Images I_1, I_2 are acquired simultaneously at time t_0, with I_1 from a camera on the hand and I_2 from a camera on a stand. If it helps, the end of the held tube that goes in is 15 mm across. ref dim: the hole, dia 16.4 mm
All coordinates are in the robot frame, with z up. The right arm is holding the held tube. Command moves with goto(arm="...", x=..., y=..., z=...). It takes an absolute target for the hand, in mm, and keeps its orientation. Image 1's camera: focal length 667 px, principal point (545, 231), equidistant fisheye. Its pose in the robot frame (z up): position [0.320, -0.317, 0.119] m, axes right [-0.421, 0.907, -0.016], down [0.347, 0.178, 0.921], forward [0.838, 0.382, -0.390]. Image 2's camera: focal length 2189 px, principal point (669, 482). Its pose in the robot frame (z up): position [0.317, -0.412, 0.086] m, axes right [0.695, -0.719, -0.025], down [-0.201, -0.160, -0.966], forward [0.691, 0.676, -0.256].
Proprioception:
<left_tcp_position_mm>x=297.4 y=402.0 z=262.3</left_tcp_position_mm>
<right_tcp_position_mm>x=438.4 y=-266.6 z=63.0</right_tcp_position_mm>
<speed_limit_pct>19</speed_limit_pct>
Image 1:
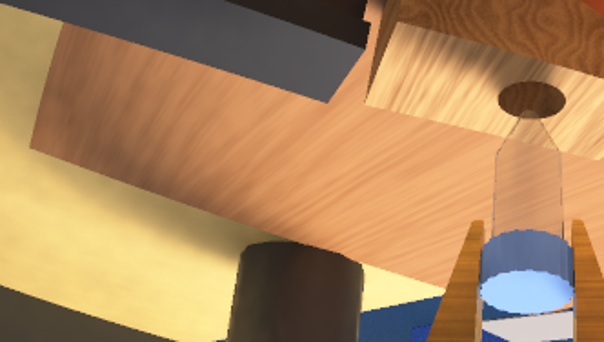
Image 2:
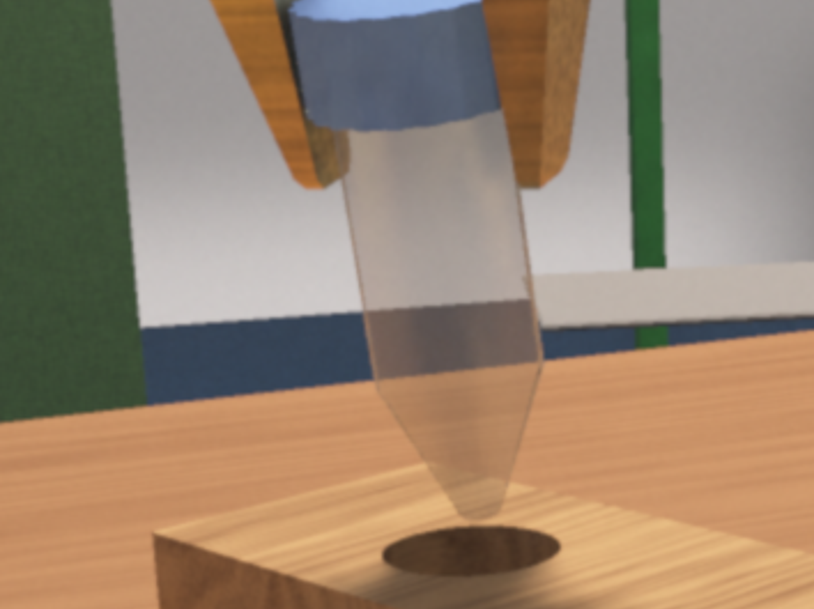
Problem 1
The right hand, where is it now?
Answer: x=438.4 y=-266.6 z=63.0
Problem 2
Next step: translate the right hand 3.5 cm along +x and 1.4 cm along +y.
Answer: goto(arm="right", x=473.4, y=-252.6, z=63.0)
